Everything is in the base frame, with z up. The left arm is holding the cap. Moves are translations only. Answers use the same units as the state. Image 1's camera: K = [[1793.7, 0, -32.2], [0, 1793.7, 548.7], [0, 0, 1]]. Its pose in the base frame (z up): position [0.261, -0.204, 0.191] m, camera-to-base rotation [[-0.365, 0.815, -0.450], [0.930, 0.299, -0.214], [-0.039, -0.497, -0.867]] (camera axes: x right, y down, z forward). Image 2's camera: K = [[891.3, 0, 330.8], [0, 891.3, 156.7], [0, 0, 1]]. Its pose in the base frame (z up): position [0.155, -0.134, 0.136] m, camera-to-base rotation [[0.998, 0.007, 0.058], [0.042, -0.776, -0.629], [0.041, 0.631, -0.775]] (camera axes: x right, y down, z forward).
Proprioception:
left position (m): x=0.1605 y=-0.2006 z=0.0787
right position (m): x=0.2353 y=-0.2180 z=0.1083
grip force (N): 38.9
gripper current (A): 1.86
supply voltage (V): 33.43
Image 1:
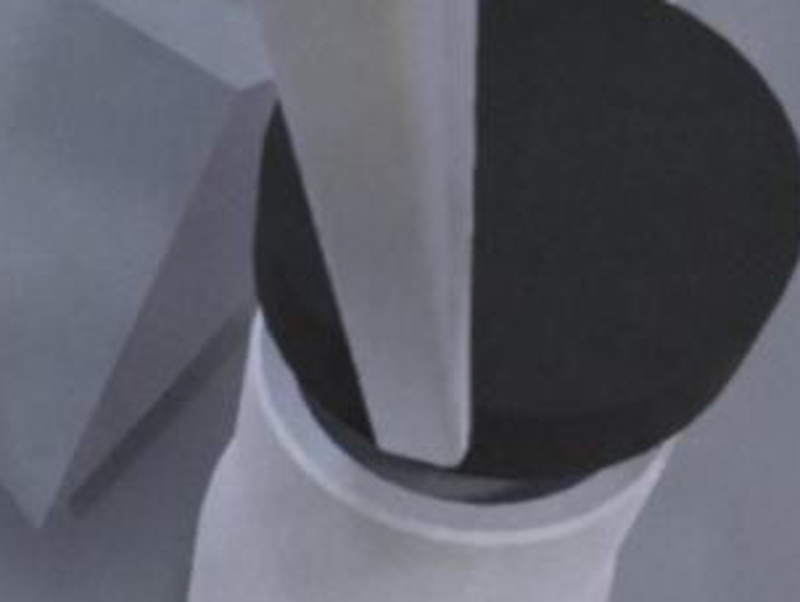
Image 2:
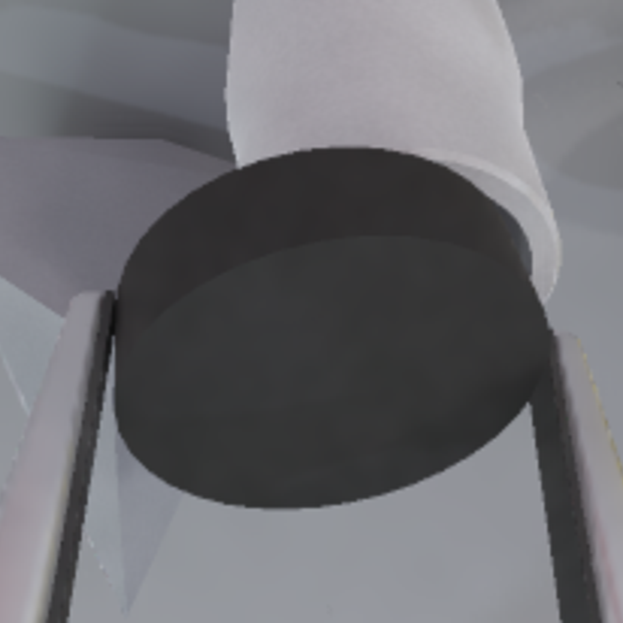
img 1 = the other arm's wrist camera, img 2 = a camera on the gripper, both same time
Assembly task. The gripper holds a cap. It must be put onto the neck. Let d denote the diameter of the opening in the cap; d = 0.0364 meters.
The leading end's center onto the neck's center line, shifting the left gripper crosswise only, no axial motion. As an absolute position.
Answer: x=0.1688 y=-0.2009 z=0.0787
